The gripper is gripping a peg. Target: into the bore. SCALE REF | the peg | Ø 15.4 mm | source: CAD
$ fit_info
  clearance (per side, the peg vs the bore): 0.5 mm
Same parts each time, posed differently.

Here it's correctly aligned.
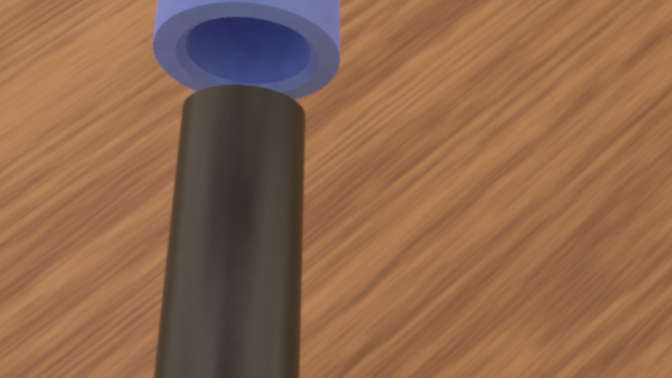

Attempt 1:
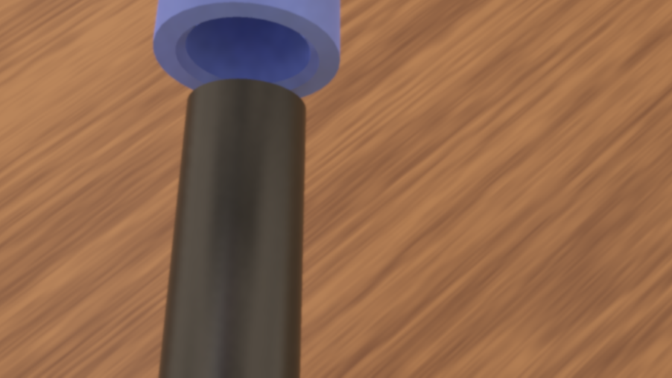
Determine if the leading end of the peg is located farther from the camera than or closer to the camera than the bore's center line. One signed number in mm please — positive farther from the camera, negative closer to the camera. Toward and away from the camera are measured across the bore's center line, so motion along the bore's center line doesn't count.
1.8
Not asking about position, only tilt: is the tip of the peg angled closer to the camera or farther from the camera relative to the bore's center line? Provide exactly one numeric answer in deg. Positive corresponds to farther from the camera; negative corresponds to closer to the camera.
0
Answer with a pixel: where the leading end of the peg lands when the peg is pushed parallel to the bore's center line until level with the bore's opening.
(250, 67)
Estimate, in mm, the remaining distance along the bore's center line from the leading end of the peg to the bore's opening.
6.2 mm

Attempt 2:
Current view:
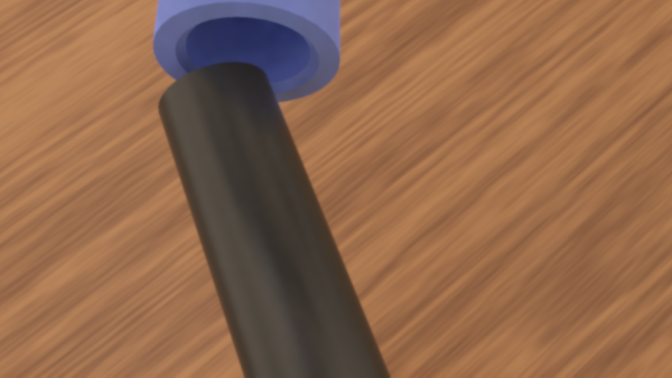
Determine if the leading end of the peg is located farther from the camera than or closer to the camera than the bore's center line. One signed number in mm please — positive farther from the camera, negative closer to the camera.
5.0
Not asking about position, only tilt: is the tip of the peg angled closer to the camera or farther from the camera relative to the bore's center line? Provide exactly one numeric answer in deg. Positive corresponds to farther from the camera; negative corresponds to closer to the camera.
5
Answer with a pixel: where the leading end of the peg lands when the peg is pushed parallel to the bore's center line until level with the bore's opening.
(217, 76)
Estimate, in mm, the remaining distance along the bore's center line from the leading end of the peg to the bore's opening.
3.4 mm

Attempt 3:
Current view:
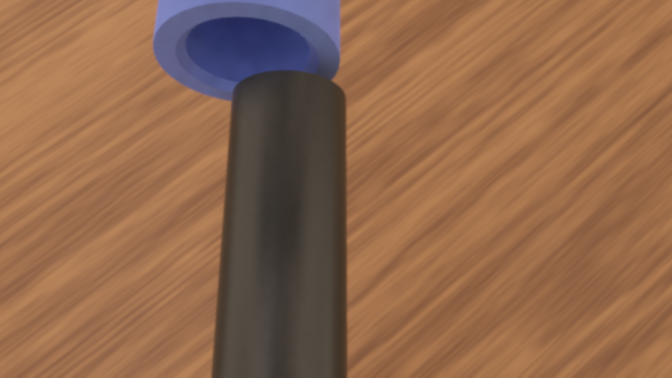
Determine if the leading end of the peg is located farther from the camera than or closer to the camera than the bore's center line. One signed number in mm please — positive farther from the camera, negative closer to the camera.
3.2
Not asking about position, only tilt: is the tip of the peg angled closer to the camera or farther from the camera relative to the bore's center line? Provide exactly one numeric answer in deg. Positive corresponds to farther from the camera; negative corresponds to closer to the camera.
0
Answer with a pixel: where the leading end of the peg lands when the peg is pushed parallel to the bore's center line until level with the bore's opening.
(290, 75)
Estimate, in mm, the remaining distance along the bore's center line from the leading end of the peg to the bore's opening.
3.7 mm

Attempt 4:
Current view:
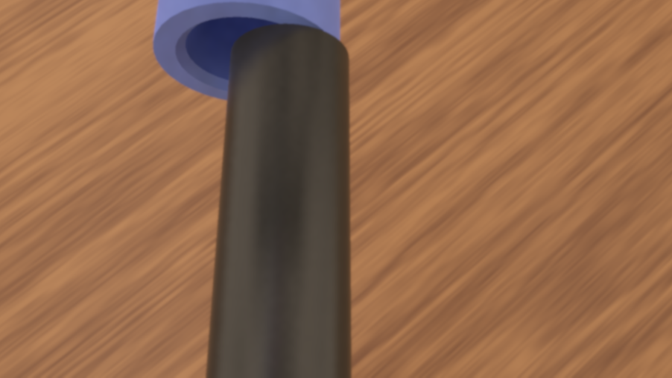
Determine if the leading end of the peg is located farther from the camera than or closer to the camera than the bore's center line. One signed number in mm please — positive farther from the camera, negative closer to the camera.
-1.3
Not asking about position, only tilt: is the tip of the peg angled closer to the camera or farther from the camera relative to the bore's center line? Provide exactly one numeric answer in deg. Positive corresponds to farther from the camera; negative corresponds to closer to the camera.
0
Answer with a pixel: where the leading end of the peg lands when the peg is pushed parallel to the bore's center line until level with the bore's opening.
(290, 57)
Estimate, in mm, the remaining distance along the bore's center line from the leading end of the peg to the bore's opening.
0.2 mm

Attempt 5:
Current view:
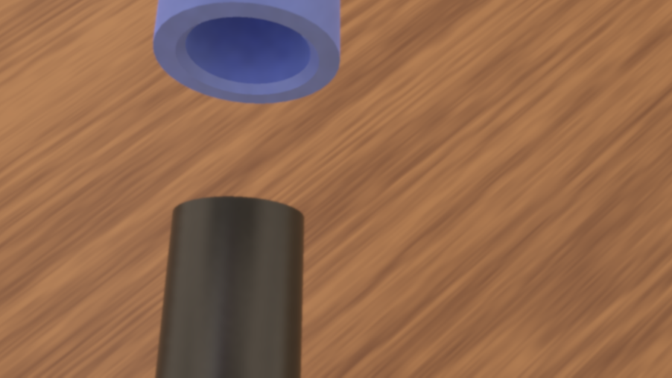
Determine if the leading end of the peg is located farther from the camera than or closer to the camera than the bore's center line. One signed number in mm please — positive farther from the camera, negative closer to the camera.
-0.1
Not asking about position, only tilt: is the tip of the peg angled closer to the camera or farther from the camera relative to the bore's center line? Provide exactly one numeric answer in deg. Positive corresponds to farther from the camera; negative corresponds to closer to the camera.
0
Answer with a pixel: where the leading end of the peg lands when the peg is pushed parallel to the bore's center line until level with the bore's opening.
(249, 59)
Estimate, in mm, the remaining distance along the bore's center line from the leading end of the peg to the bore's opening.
21.6 mm

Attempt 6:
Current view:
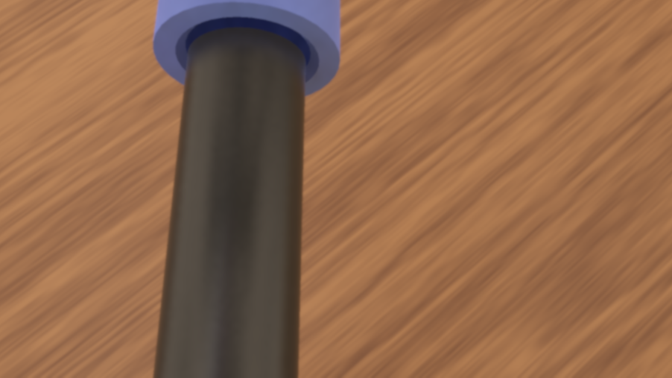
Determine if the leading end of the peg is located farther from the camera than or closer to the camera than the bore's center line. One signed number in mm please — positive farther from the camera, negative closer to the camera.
0.2
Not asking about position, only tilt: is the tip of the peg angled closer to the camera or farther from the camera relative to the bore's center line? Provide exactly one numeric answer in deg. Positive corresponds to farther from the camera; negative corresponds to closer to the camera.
0
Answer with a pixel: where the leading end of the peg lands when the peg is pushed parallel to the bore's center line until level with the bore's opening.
(247, 60)
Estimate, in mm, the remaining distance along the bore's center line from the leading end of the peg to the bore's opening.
0.2 mm

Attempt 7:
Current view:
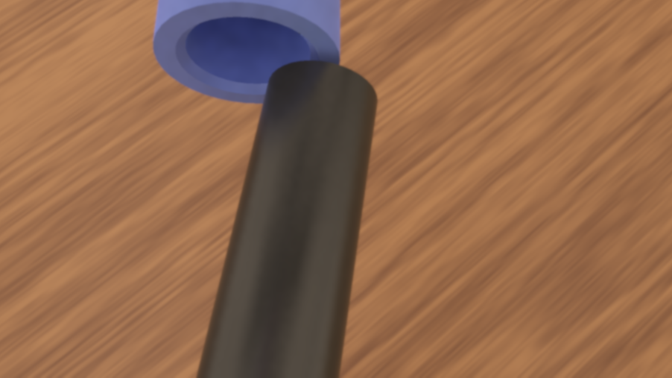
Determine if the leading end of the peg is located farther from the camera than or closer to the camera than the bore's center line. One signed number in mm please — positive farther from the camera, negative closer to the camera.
4.4
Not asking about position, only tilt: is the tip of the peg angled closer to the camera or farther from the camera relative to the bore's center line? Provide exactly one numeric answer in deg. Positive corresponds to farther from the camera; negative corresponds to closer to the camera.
5
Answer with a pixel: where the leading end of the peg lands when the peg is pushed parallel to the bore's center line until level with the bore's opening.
(322, 81)
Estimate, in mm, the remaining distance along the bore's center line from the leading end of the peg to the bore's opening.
2.3 mm
